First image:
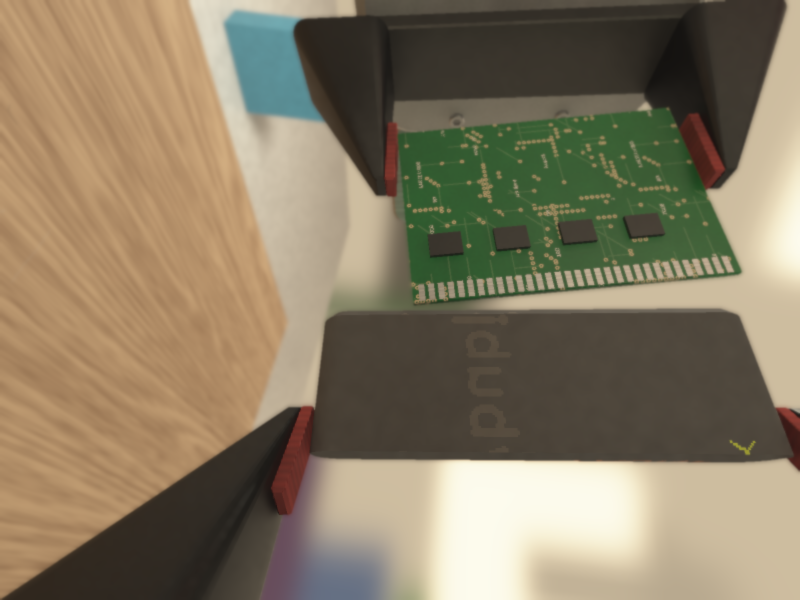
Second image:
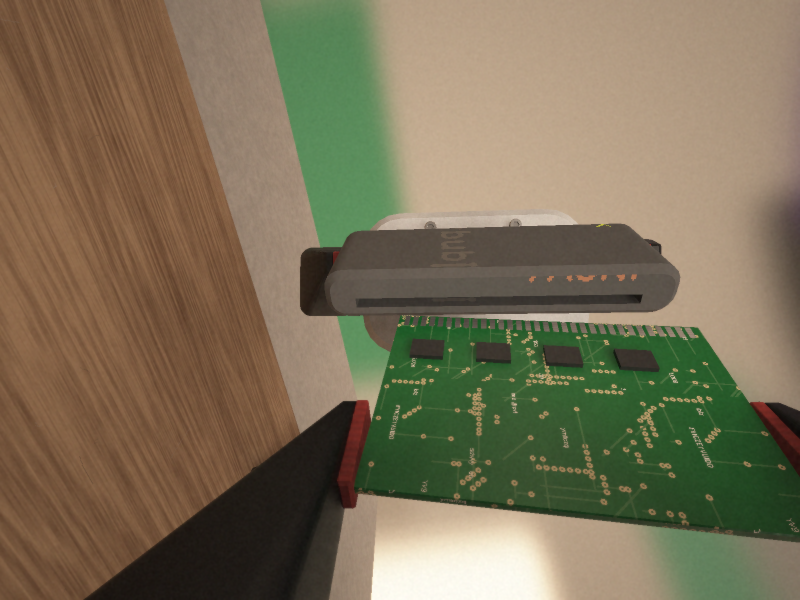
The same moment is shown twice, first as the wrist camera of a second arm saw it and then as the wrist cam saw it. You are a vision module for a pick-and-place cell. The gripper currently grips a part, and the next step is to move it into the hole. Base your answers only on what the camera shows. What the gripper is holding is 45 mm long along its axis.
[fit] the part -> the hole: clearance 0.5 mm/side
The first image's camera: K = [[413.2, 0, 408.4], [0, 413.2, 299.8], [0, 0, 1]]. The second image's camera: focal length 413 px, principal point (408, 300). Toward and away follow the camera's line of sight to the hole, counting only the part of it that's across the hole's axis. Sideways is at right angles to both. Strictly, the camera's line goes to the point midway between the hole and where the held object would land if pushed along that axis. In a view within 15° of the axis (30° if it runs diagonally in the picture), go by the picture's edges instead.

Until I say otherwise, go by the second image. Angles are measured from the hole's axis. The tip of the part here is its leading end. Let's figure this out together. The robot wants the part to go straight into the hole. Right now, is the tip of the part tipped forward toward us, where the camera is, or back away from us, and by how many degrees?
Forward toward us, 2.0 degrees.
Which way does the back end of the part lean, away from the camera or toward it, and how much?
Away from the camera, 2.0 degrees.
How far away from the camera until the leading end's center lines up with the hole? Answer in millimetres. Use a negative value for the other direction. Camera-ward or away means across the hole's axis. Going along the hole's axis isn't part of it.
-7
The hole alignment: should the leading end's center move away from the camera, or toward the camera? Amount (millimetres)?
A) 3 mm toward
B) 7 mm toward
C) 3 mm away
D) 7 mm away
B
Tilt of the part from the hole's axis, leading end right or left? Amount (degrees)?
6.2 degrees right
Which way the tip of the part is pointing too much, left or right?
It points too much to the right.
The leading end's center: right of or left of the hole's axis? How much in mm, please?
9 mm right
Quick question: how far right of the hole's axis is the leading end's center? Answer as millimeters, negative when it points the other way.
9
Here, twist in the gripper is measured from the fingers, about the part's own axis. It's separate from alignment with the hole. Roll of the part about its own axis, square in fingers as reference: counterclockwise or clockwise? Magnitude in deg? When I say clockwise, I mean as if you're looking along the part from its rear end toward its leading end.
0.2 degrees counterclockwise
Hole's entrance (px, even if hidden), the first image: (523, 315)
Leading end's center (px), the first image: (576, 289)
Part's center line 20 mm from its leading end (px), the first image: (554, 208)
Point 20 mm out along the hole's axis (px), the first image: (513, 236)
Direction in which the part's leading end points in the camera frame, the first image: [0.08, 0.91, -0.40]
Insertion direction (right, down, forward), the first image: [-0.01, 0.89, -0.46]
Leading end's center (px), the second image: (540, 323)
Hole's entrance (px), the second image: (495, 301)
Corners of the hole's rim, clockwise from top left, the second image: (357, 298), (641, 294), (638, 303), (358, 307)
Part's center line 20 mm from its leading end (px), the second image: (552, 386)
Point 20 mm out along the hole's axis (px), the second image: (507, 352)
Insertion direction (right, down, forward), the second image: [0.06, -0.51, 0.86]
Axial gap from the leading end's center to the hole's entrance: 4 mm
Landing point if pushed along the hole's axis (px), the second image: (537, 314)
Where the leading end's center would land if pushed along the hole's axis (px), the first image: (579, 307)
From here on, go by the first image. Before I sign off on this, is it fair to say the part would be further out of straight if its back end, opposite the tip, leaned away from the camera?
No
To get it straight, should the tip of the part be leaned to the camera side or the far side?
Lean it 5.3° to the camera side.
